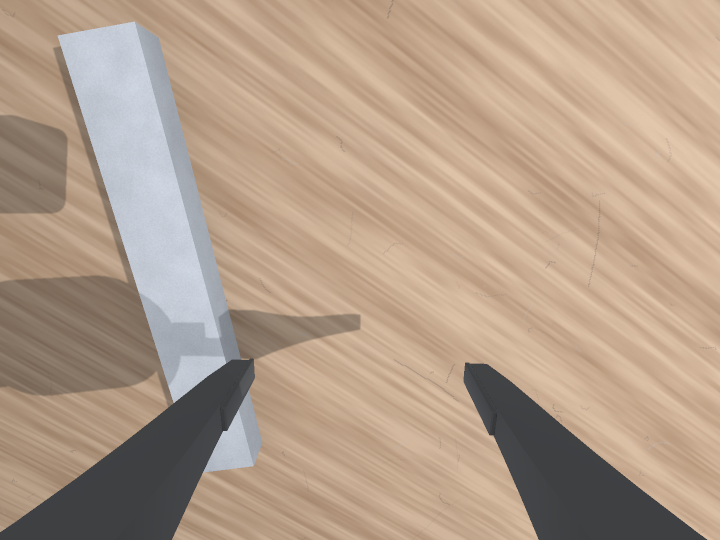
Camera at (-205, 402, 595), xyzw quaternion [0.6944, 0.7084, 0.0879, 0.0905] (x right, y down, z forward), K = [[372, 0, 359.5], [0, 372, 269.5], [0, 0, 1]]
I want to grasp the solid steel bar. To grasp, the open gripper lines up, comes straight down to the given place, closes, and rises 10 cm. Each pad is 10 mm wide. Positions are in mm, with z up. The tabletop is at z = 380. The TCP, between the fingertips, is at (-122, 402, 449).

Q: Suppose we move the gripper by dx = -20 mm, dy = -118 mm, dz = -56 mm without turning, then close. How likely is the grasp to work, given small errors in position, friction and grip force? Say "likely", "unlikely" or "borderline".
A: borderline

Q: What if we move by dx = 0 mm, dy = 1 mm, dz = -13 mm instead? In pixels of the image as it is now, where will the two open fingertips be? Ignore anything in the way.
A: (265, 354) and (459, 357)

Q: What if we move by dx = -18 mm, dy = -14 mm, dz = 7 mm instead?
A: (212, 335) and (437, 338)

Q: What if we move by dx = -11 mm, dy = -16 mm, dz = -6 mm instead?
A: (221, 338) and (426, 342)
